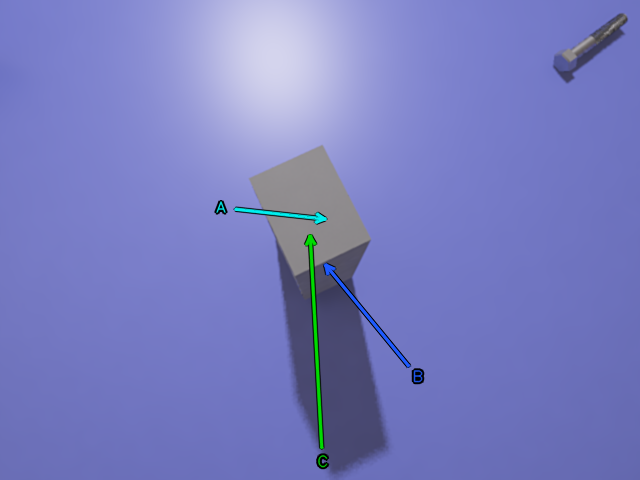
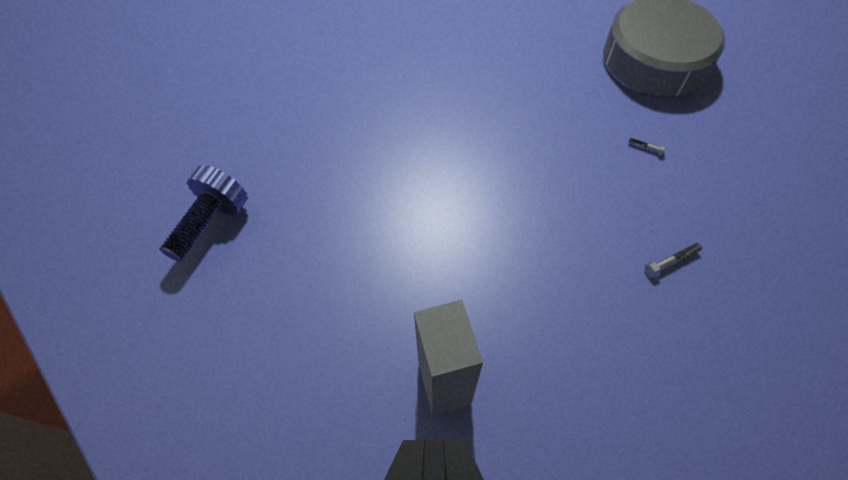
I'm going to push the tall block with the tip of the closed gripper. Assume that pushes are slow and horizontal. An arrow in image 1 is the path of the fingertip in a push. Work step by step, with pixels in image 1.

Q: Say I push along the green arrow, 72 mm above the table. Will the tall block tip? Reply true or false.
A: Center of mass: [311, 238]
Path: [321, 447] to [310, 236]
The push is 72 mm up, and the edge of the base is 18 mm past the center of mass.
Tipping takes table friction over about 0.2, and most tables have more.
Answer: true
